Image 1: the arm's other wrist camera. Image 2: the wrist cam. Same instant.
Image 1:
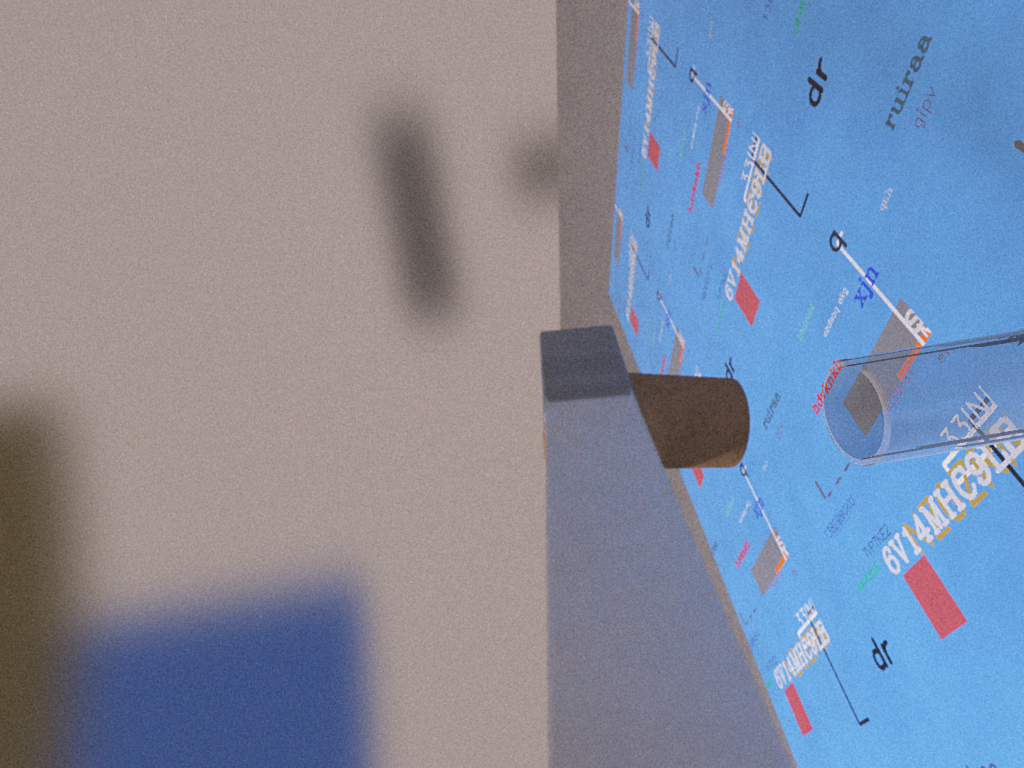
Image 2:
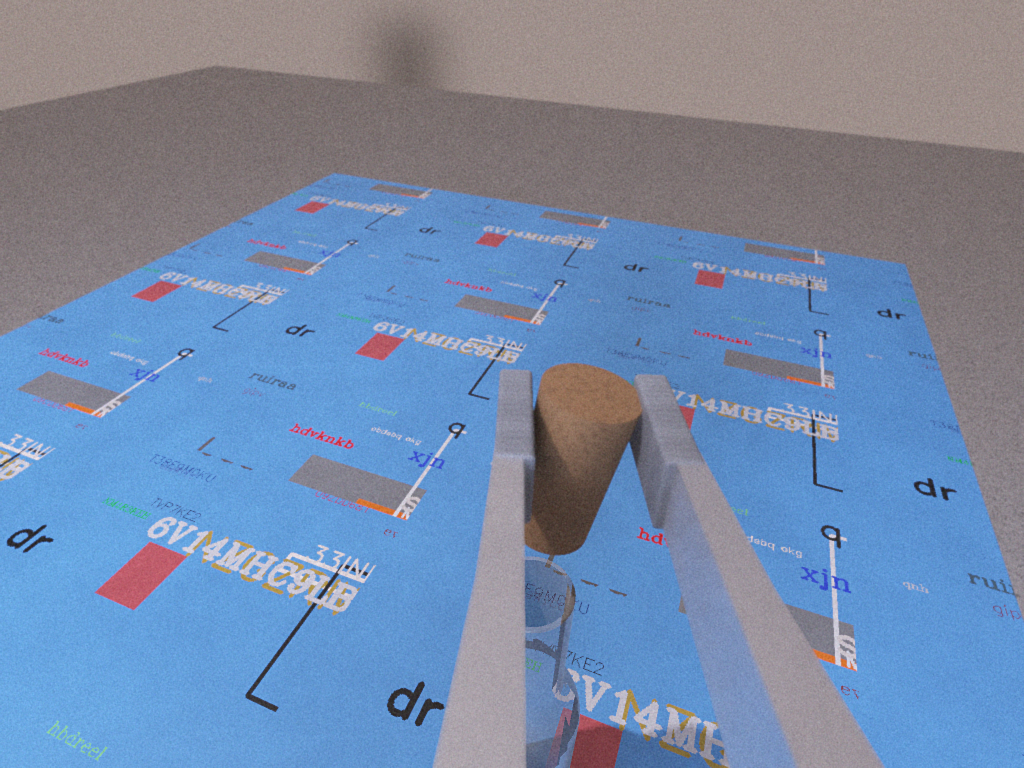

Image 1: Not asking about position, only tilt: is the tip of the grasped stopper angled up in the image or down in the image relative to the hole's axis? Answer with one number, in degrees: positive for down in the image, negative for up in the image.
10

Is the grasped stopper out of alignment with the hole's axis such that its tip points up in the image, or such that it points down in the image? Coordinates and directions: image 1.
down

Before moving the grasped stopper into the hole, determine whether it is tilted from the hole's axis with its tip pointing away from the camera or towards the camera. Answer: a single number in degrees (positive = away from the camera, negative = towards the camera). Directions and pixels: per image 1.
3

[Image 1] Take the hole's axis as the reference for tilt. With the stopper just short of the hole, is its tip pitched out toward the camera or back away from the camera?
Back away from the camera

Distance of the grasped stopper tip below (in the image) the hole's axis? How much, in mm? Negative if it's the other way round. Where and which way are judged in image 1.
-2

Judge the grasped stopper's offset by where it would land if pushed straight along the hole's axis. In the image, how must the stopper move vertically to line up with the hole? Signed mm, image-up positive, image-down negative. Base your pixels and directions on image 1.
-2 mm

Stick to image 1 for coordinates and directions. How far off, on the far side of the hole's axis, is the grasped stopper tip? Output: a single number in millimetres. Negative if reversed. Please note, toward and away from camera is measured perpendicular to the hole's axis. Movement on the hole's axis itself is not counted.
-2

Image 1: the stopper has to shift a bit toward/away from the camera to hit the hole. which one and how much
away, 2 mm
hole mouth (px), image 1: (851, 412)
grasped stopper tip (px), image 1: (729, 422)
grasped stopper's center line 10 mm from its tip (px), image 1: (685, 421)
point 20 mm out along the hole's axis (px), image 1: (767, 426)
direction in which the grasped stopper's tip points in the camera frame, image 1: [1.00, 0.02, 0.06]
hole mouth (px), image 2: (531, 591)
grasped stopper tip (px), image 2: (548, 523)
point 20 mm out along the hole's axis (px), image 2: (535, 546)
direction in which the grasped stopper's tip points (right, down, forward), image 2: [-0.19, 0.82, 0.55]
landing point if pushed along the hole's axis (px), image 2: (541, 591)
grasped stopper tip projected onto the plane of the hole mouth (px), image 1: (853, 402)

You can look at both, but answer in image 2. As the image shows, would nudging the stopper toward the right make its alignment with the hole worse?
Yes

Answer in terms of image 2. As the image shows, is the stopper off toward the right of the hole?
Yes
